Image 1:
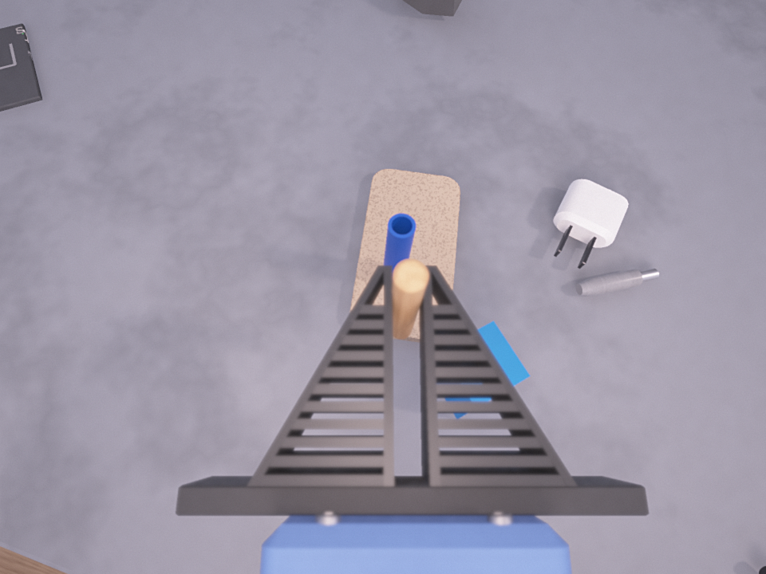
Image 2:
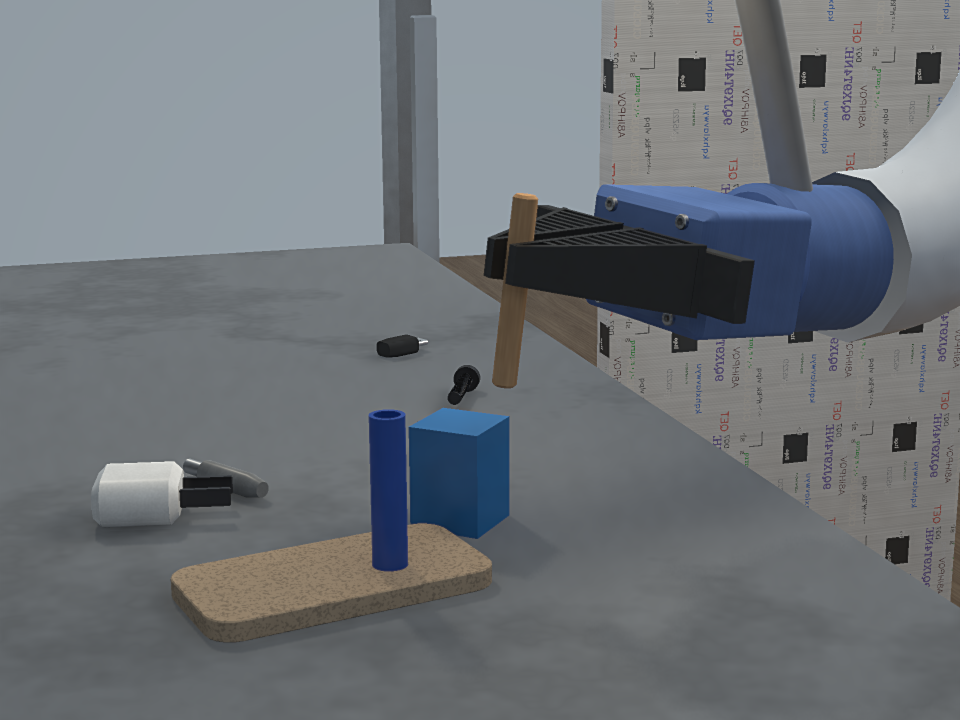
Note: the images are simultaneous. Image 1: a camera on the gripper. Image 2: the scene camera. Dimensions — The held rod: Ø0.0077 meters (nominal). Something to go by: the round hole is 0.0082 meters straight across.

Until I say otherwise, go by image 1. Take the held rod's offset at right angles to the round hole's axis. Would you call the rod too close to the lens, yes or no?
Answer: Yes
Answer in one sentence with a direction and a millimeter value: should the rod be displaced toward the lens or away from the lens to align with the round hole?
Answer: It should be displaced 41.4 mm away from the lens.
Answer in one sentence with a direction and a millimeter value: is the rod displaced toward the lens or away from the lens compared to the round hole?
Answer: It is displaced 41.4 mm toward the lens.
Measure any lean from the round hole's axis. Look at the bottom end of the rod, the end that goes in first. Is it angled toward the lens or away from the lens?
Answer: away
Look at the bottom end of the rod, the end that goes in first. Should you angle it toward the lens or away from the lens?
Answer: toward
